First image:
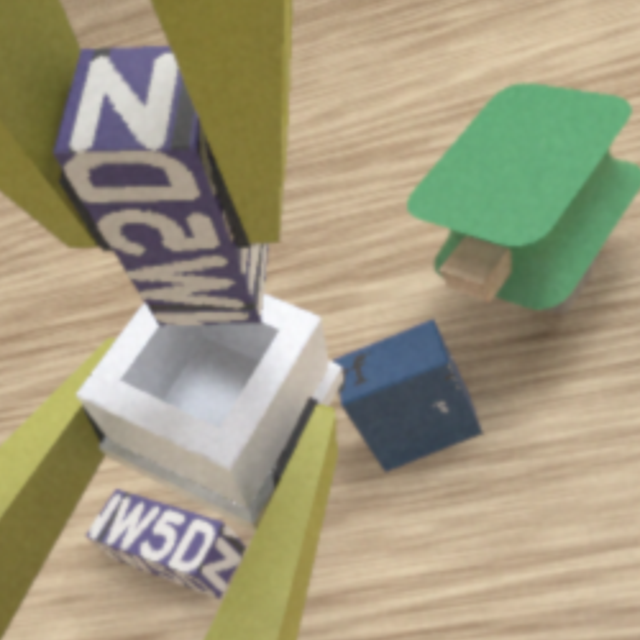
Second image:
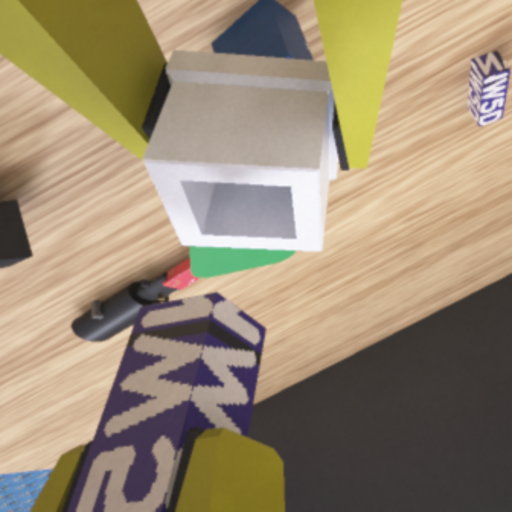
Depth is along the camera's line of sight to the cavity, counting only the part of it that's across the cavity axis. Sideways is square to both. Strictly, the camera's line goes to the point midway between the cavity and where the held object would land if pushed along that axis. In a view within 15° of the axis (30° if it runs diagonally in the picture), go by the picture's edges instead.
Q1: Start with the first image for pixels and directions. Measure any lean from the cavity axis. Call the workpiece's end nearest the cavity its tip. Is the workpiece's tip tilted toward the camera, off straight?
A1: No.
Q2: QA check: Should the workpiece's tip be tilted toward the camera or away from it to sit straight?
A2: The tip should be tilted 2° toward the camera.
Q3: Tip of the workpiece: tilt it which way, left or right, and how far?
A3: 2° to the left
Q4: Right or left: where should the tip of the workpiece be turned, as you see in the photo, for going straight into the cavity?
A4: left
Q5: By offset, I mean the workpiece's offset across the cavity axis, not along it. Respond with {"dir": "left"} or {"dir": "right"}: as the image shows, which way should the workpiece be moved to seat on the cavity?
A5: {"dir": "left"}
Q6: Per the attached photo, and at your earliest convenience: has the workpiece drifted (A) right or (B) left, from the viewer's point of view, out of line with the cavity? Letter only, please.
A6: A
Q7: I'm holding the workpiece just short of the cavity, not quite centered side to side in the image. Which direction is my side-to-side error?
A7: Rightward.
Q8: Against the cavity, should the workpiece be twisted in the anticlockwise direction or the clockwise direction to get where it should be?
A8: clockwise
